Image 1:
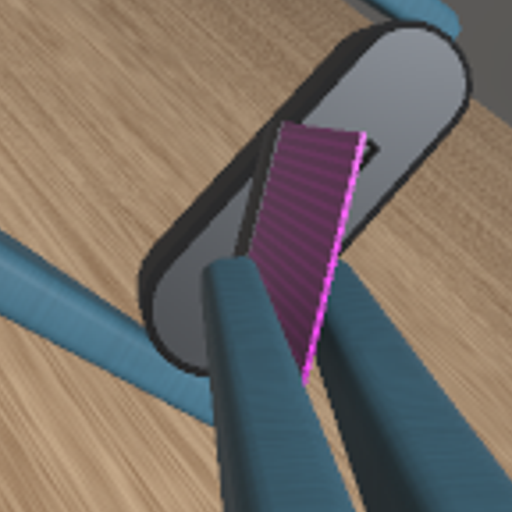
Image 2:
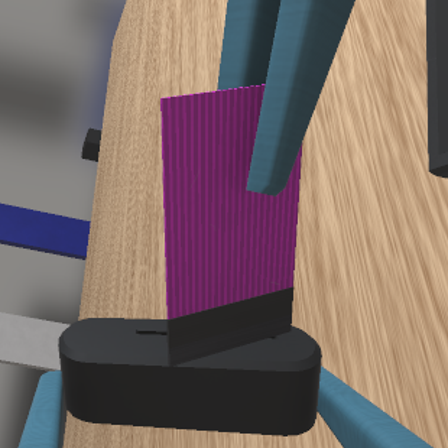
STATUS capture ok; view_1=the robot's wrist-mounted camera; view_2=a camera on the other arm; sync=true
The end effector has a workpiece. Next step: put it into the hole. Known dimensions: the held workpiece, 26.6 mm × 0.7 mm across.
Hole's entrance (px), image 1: (296, 230)
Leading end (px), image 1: (242, 232)
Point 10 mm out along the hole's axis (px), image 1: (312, 240)
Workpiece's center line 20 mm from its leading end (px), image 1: (267, 254)
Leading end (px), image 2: (231, 347)
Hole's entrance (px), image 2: (205, 333)
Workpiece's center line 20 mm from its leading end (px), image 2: (233, 252)
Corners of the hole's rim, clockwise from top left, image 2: (137, 329), (275, 333), (276, 337), (137, 333)
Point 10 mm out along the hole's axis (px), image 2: (205, 289)
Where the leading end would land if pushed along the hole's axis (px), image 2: (231, 348)
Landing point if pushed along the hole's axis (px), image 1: (242, 232)
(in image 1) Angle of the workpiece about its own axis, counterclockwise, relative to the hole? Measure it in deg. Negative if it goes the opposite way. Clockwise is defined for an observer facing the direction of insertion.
27
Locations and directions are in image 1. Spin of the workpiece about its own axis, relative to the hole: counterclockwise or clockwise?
Counterclockwise
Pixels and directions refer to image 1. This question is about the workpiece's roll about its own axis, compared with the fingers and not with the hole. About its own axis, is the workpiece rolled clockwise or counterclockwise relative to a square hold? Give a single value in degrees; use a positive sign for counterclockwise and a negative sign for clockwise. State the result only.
-18
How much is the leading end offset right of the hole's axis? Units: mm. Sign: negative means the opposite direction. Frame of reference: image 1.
-6.4
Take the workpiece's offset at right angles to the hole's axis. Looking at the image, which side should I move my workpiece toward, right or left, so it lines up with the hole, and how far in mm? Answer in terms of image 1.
Right, 6.4 mm
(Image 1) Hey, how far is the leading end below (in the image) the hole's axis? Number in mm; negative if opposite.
0.2
